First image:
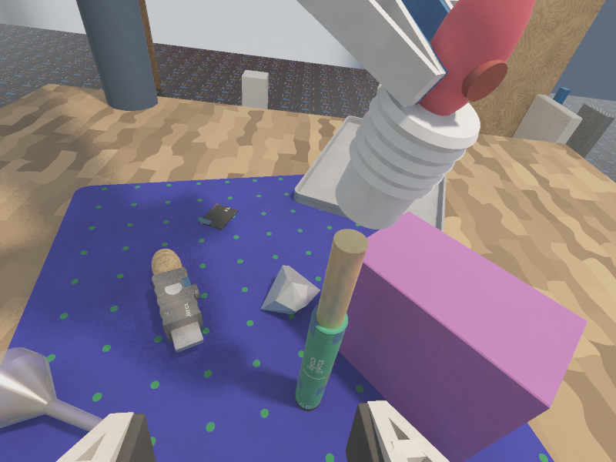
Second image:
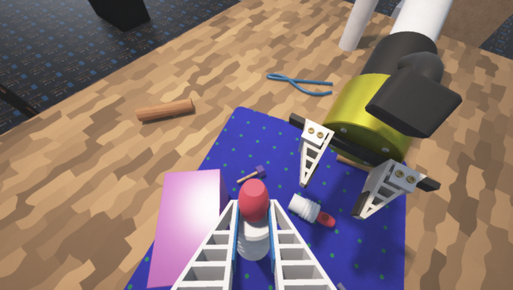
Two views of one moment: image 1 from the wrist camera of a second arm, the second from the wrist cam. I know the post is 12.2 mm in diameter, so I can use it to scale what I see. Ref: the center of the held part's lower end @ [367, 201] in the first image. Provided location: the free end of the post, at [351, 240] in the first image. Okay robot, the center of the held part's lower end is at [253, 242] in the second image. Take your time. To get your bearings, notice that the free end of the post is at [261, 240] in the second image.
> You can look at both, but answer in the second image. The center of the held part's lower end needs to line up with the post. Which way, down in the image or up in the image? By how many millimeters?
up, 2 mm
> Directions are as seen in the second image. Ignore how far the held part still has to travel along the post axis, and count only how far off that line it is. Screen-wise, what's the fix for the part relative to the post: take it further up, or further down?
Take it further up on the screen.
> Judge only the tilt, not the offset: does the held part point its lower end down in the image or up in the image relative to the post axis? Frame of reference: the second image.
down
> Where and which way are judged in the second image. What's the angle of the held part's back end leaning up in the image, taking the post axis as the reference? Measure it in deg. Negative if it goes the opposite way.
15.9
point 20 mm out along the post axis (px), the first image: [364, 193]
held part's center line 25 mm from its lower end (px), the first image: [406, 142]
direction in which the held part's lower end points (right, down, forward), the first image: [-0.27, 0.56, 0.78]
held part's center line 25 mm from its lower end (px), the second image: [253, 224]
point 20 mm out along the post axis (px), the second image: [262, 236]
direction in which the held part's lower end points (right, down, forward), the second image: [-0.02, 0.74, 0.68]
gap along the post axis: 13 mm
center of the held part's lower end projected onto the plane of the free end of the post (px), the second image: [253, 244]
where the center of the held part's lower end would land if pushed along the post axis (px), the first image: [359, 230]
